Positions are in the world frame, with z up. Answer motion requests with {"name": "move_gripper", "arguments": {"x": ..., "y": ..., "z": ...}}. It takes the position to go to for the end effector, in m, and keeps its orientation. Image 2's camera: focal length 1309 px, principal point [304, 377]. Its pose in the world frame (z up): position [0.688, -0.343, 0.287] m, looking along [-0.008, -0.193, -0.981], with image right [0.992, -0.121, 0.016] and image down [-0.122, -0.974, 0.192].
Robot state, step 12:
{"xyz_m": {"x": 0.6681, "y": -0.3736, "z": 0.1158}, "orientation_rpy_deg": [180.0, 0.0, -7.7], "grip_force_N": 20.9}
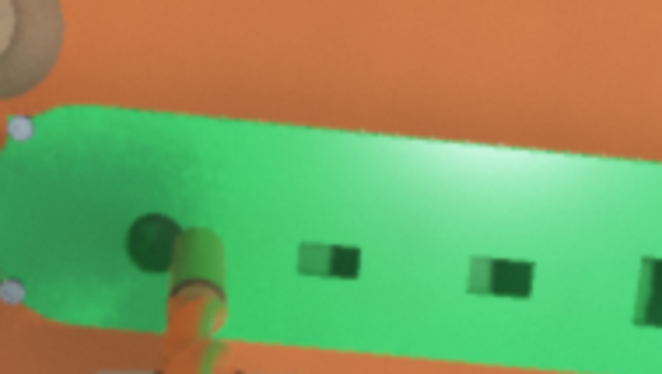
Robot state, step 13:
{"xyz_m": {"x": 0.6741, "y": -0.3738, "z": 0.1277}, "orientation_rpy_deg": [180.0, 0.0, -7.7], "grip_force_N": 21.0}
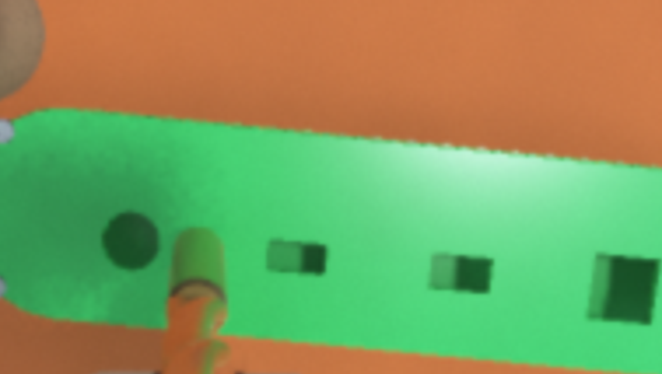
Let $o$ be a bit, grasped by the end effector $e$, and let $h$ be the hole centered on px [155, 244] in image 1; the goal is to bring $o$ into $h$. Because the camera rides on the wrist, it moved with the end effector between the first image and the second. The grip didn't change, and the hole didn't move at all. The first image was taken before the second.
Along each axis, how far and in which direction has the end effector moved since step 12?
{"x": 0.0060, "y": -0.0002, "z": 0.0119}

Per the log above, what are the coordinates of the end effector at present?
{"x": 0.6741, "y": -0.3738, "z": 0.1277}

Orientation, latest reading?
[180.0, 0.0, -7.7]
